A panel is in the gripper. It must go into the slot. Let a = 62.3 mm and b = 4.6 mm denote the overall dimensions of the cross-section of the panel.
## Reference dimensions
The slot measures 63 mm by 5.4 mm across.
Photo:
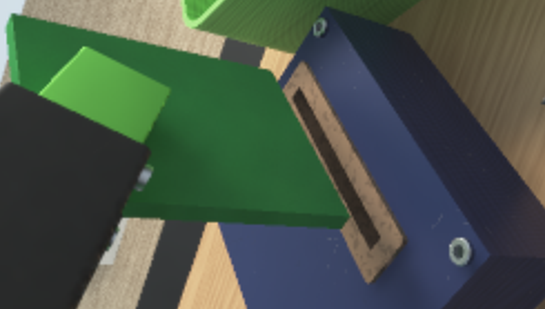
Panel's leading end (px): (303, 141)
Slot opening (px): (331, 160)
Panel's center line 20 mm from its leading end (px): (243, 132)
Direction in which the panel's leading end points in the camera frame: [0.76, 0.19, 0.62]
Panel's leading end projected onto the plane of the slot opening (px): (333, 146)

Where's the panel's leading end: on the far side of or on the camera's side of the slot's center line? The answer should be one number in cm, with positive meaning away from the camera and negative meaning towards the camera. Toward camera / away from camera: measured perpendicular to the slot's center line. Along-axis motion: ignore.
0.0

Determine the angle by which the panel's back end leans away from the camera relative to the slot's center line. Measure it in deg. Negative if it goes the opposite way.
+1

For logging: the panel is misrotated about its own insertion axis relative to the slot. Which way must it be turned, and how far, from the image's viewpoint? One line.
clockwise 2 degrees

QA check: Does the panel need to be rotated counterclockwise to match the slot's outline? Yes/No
No
